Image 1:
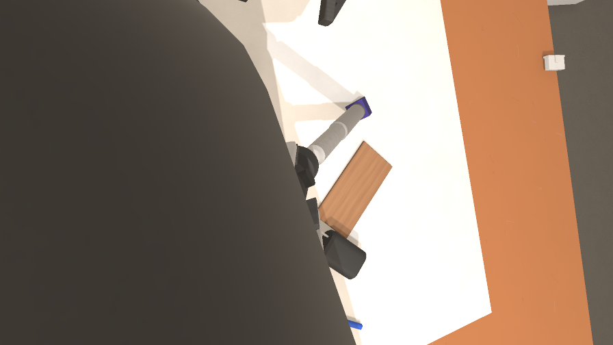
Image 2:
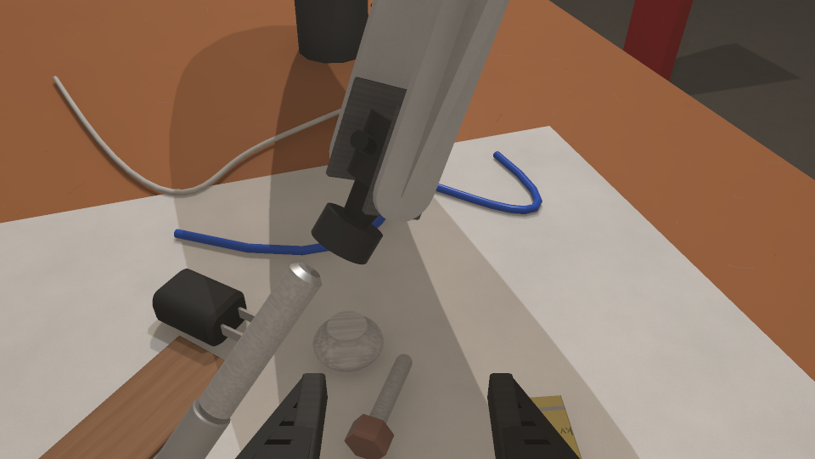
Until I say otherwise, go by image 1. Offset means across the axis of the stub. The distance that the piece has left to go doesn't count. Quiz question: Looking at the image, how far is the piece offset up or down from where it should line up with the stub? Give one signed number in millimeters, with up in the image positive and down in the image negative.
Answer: -1.5 mm
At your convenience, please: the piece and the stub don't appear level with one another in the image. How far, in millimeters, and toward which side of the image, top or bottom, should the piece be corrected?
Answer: Toward the top, 1.5 mm
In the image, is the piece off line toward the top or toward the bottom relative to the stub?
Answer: Toward the bottom
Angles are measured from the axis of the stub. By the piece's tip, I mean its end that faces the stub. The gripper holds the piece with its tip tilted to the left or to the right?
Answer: The tip is tilted to the left.
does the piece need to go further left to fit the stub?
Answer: no
